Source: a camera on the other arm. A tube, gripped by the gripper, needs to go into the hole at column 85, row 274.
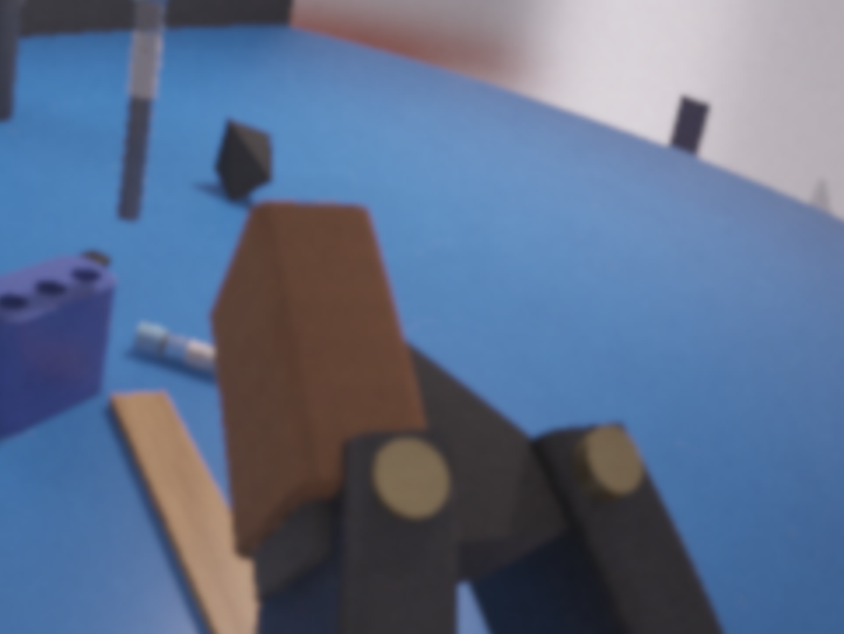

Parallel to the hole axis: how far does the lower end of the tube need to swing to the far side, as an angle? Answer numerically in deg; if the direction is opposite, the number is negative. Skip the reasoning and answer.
8
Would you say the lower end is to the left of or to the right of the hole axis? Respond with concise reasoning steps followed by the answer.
Lower end at (128, 218), hole at (85, 274)
Gap along the axis ≈ 24.2 mm
Pushed straight in, it lands at (121, 275)
Its miss has a component of 35.4 px right
Scale that way ≈ 2.52 px/mm
Offset = 35.4 / 2.52 = 14.0 mm
=> Right
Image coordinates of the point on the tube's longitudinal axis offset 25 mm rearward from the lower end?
(135, 155)
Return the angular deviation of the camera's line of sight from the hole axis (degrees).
64°
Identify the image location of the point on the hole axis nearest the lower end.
(91, 218)
